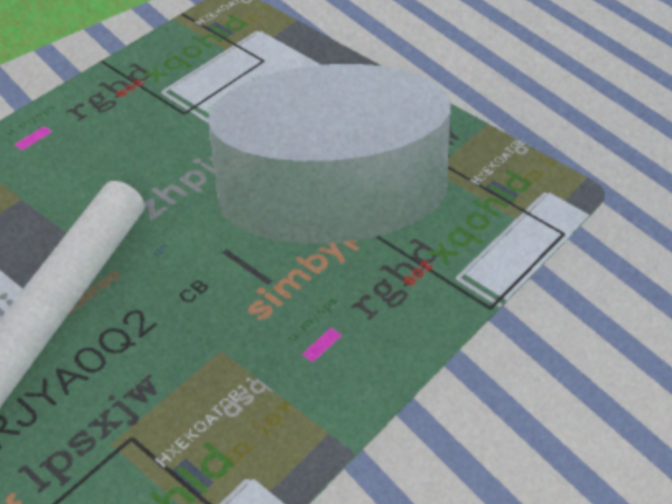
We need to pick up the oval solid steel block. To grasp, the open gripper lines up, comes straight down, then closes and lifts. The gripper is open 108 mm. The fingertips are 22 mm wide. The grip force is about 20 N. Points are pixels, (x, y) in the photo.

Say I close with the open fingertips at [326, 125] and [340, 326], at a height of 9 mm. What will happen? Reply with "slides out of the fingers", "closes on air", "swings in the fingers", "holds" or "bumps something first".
holds
